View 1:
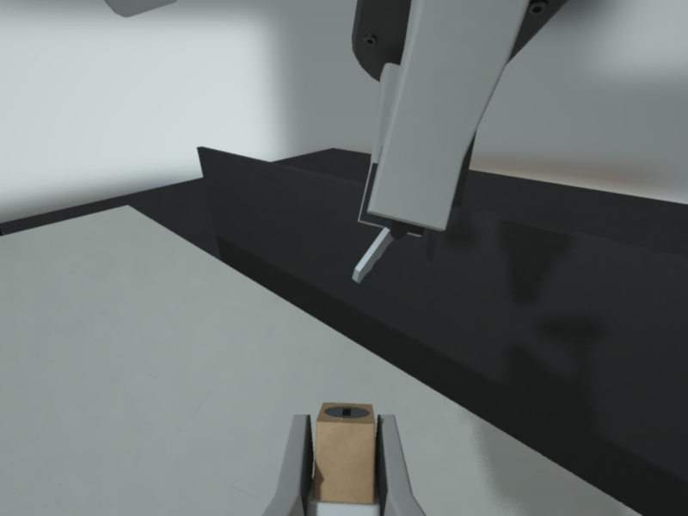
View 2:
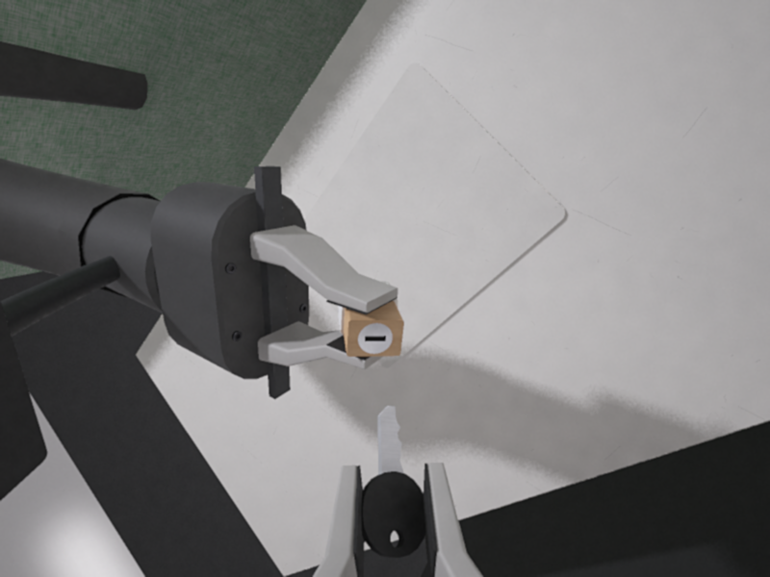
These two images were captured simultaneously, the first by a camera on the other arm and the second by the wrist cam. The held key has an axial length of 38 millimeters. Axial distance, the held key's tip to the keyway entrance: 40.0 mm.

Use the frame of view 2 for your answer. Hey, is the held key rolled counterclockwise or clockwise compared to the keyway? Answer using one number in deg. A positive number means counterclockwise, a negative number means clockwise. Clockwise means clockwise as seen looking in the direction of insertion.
-20

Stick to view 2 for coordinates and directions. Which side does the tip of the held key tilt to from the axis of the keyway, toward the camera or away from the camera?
Toward

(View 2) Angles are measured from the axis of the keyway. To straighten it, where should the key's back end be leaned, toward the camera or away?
It should be leaned toward the camera.

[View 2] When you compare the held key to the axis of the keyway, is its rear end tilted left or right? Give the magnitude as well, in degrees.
Left, 13°

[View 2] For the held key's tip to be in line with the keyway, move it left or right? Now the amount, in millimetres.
Right, 1.3 mm

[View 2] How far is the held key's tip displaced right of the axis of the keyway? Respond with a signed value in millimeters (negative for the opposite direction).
-1.3

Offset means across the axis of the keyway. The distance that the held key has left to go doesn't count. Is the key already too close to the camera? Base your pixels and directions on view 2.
No

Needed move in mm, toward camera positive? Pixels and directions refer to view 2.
1.3 mm

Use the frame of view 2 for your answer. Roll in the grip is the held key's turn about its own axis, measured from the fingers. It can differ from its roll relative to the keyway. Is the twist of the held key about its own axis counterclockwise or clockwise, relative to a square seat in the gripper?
Clockwise
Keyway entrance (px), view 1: (346, 412)
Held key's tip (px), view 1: (355, 280)
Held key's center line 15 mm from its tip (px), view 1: (382, 243)
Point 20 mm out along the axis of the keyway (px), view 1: (348, 344)
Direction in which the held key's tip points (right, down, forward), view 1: [-0.59, 0.81, -0.06]
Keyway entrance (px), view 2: (375, 338)
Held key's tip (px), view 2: (390, 407)
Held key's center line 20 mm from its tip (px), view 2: (392, 478)
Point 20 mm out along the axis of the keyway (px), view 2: (383, 366)
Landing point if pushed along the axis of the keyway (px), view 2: (373, 342)
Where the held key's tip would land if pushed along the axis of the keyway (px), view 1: (352, 413)

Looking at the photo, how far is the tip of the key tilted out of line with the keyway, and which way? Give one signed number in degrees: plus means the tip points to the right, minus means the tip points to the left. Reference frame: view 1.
-34°

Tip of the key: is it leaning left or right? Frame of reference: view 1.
Left.
